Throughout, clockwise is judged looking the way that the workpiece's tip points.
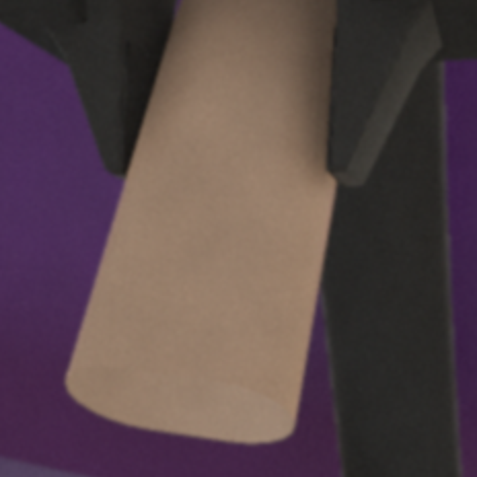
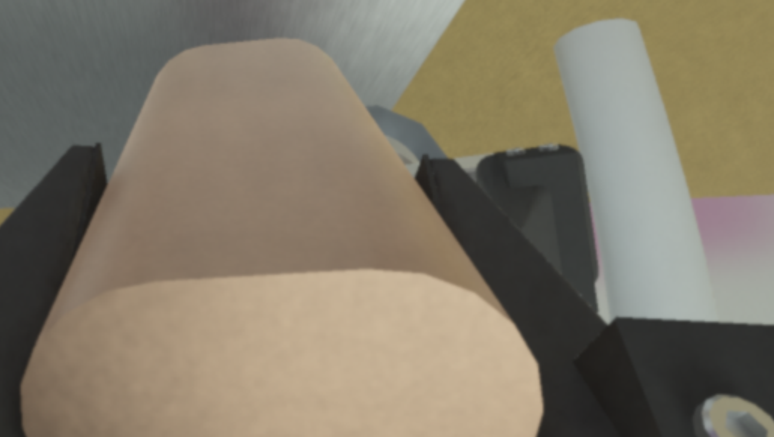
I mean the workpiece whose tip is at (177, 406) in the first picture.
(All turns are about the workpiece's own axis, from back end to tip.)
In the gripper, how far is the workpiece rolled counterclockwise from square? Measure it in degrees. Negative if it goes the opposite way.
7.0
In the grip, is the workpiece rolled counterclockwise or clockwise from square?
Counterclockwise
